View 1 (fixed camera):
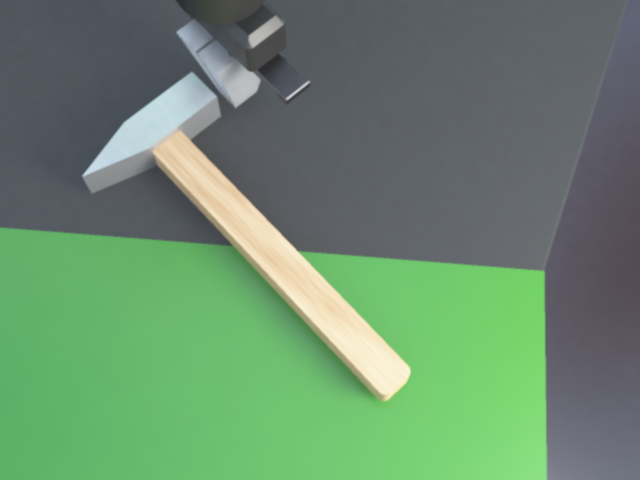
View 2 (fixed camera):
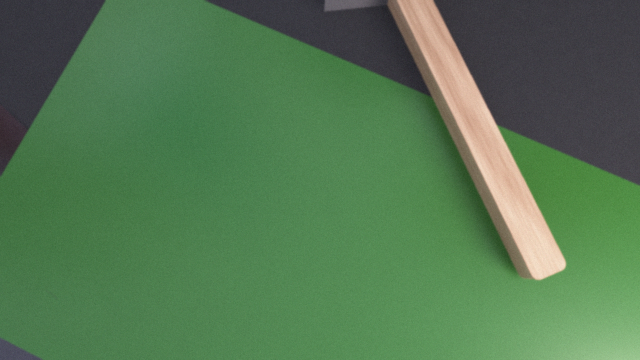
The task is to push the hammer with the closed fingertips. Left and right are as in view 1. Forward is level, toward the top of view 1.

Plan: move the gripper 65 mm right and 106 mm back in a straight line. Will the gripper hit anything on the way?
No.
